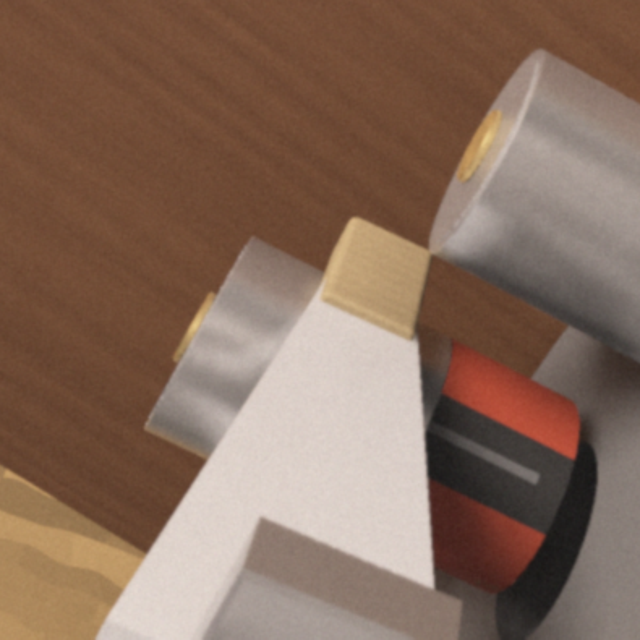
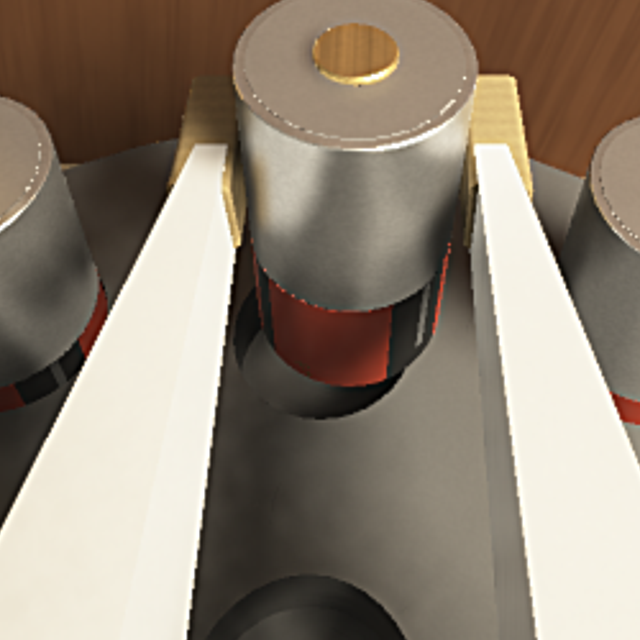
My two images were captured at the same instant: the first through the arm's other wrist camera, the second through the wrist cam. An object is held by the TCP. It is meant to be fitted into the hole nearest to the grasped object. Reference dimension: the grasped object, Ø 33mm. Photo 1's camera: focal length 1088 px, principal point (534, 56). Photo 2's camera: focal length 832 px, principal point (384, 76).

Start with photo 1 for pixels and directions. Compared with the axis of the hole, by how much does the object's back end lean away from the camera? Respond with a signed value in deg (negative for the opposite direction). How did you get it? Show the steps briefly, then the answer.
If it were straight, the object would be seen about 72° from end-on
It's seen about 72° from end-on
Its back end leans 72 - 72 = 0°
=> 0
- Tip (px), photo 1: (530, 493)
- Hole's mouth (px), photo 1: (545, 538)
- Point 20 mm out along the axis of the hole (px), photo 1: (440, 486)
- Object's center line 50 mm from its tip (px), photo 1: (260, 359)
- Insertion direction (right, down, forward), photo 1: [0.86, 0.49, 0.15]
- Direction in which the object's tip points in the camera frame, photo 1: [0.86, 0.49, 0.15]
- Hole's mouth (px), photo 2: (324, 331)
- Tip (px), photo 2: (349, 301)
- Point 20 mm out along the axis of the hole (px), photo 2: (323, 270)
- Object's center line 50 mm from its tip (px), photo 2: (354, 113)
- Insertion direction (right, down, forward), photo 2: [-0.04, 0.73, 0.69]
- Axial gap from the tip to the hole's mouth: 5.8 mm
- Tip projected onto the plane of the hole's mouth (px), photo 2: (349, 318)
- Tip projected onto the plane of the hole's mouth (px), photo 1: (559, 507)
